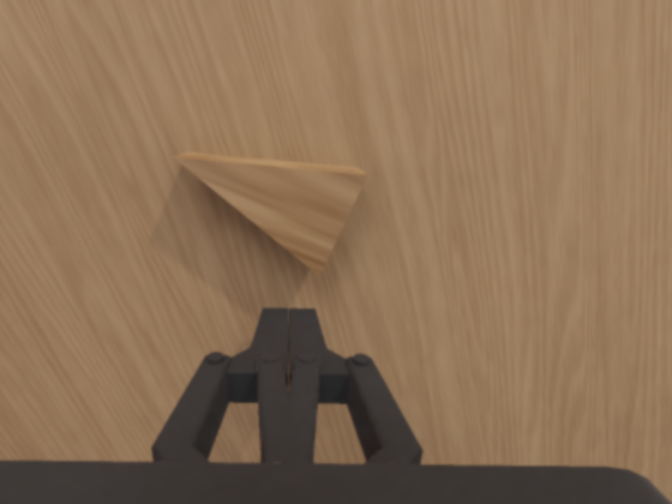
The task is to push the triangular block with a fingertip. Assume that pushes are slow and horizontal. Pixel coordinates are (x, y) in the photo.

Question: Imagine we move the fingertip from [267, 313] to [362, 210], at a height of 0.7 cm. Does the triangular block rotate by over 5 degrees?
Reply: Yes.
